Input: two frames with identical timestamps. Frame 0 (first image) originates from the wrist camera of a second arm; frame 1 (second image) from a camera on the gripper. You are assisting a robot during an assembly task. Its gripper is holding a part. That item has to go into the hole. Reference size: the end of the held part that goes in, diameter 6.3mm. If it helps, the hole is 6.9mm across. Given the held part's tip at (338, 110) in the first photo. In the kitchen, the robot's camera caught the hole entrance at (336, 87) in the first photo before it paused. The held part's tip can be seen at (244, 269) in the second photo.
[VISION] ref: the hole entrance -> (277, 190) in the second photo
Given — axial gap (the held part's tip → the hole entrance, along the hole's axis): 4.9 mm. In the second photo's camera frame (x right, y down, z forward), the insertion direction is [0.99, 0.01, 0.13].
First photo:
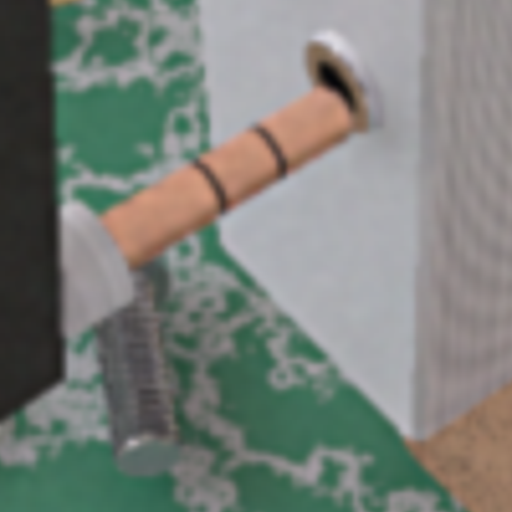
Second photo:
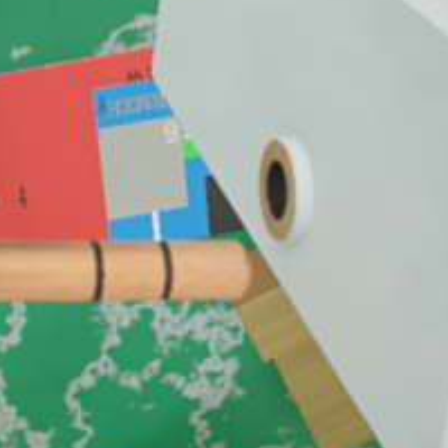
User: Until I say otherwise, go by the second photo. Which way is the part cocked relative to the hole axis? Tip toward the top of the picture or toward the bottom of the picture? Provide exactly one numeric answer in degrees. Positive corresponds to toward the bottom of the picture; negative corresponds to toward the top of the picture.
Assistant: 0
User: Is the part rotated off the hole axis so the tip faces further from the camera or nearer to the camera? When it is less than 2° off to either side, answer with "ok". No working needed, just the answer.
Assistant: ok
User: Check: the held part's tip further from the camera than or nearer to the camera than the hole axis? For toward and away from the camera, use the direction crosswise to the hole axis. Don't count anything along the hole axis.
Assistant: nearer
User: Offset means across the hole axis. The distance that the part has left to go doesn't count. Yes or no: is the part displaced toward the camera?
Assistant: Yes
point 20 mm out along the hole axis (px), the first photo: (187, 179)
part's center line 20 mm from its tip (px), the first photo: (182, 203)
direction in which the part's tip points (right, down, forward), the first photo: [0.81, -0.51, 0.29]
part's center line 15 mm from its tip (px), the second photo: (111, 270)
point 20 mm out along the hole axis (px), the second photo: (103, 191)
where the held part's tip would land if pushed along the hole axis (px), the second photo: (286, 269)
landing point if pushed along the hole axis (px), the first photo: (375, 87)
